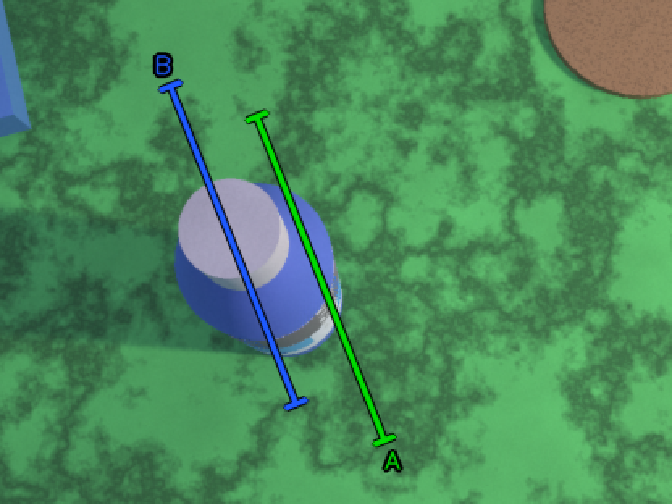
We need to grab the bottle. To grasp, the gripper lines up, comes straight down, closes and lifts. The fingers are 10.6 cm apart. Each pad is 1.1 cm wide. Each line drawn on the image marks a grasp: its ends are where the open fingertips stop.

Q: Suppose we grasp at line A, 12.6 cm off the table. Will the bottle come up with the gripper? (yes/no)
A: no
